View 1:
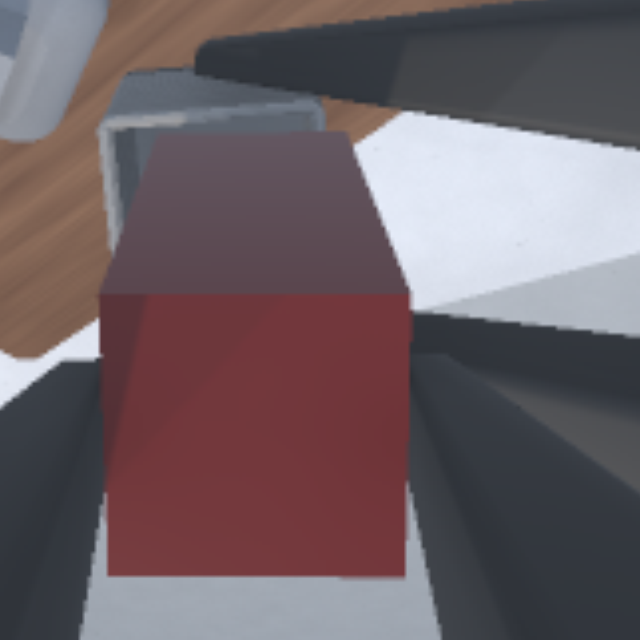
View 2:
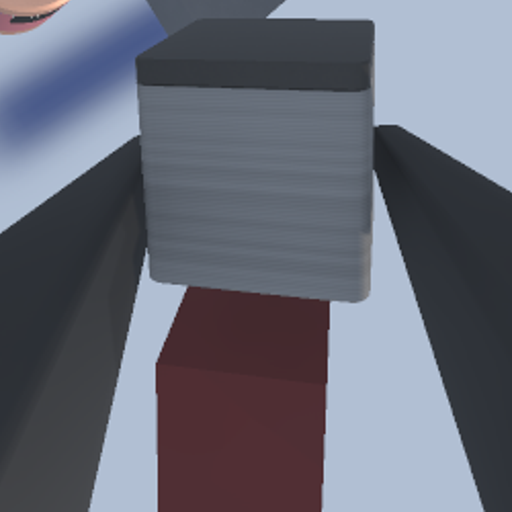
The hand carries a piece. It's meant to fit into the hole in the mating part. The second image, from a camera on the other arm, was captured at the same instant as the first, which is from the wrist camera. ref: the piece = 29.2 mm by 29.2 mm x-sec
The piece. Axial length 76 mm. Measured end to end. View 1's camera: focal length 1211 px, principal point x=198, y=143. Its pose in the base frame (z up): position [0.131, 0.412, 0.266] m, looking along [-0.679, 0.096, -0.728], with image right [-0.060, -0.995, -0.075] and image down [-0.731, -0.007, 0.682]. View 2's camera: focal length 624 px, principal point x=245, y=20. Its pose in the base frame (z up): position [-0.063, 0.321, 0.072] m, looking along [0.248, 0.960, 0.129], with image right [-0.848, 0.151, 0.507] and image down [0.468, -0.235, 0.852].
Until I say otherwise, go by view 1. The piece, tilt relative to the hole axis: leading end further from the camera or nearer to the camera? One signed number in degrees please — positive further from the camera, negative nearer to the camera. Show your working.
If it were straight, the piece would be seen about 18° from end-on
It's seen about 16° from end-on
Its tail end leans 18 - 16 = 2° nearer to the camera, so its leading end points further from the camera
So: 2

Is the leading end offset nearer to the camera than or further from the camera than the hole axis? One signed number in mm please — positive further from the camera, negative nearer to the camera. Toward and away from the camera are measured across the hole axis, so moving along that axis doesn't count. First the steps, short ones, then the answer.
View 1: leading end at x=252, y=223, hole at x=218, y=218
View 2: leading end at x=252, y=318, hole at x=272, y=235
Let g be the gap along the axis, d the offset away from view 1's camera, and s the offset to the right in view 1
s ≈ 5.5 mm
In view 1 it looks 0.5 mm out along the axis: 0.31 g + 0.95 d - 0.04 s = 0.5
In view 2 it looks 14.8 mm out along the axis: 0.87 g + 0.05 d + 0.48 s = 14.8
Solving: g = 14.2 mm, d = -3.9 mm
So: -3.9

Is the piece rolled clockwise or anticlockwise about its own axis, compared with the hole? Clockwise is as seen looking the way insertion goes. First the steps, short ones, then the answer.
Across its leading end, its midline runs from x=160, y=224 to x=346, y=223
Matched to the hole, that would run from x=160, y=229 to x=345, y=217
So it's rolled about 4° clockwise
So: Clockwise
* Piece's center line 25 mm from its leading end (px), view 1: x=253, y=273
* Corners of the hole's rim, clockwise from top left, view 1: x=112, y=130, x=310, y=116, x=322, y=302, x=131, y=315
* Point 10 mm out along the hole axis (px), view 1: x=217, y=237
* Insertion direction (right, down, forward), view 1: [0.04, -0.25, 0.97]
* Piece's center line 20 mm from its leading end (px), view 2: x=250, y=409
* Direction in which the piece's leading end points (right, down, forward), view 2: [0.01, -0.98, -0.19]
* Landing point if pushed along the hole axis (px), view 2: x=249, y=250
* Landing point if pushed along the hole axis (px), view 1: x=252, y=197
